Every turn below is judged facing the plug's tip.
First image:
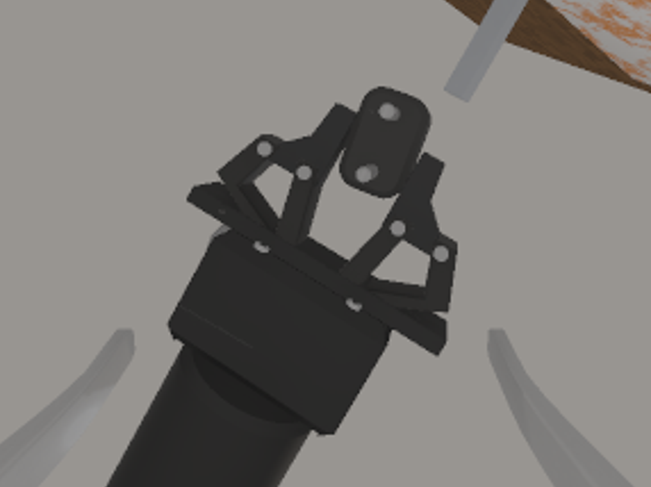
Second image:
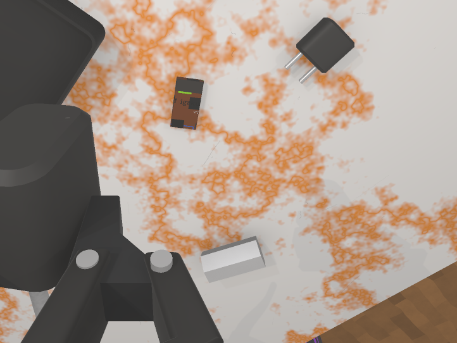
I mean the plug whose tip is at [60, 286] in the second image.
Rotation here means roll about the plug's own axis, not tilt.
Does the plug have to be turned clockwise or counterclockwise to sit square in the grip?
clockwise
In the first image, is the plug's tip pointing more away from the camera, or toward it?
toward
